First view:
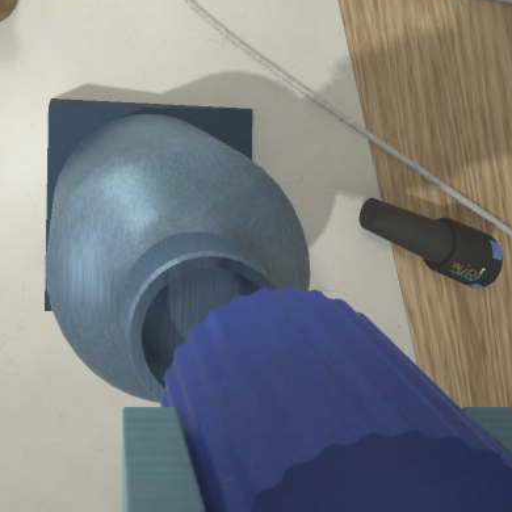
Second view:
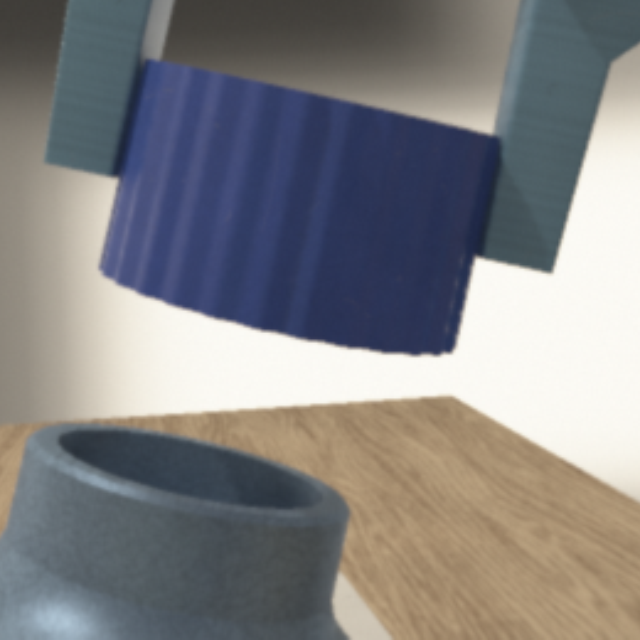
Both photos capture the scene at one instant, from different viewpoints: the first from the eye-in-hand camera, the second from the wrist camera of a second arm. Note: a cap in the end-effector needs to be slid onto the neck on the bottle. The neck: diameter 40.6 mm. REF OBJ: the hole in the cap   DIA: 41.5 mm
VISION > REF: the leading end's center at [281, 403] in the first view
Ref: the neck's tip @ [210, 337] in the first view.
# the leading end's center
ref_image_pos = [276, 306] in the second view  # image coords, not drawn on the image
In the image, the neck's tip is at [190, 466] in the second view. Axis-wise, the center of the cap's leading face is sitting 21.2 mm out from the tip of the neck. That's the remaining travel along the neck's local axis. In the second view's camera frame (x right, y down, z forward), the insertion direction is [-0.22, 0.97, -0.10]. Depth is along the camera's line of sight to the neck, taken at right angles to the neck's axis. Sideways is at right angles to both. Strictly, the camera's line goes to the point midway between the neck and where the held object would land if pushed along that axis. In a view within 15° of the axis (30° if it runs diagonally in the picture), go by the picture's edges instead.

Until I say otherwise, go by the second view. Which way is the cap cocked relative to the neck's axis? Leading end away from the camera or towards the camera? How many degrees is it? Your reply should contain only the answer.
Away, 3°
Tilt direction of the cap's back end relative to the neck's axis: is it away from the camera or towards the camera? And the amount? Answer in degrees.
Towards, 3°
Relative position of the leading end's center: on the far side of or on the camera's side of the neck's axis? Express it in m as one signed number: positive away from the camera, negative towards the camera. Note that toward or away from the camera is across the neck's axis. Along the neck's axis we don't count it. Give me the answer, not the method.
0.0021
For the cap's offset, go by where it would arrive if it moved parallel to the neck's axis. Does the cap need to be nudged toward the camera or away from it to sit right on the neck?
Toward it
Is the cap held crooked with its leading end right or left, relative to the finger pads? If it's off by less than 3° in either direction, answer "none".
none
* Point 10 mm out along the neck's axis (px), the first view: [226, 370]
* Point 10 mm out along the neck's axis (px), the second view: [208, 385]
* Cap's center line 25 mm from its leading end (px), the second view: [319, 111]
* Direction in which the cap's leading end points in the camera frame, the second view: [-0.22, 0.98, -0.04]
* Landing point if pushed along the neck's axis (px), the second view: [240, 474]
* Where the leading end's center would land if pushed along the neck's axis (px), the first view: [235, 327]
